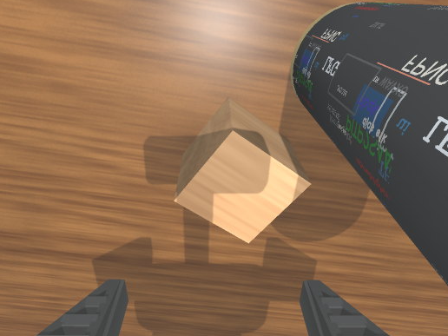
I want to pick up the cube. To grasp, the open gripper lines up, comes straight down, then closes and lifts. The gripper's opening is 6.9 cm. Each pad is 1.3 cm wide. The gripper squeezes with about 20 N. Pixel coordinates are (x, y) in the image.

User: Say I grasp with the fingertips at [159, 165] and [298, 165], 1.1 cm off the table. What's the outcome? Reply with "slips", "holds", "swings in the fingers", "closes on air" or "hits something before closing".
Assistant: holds
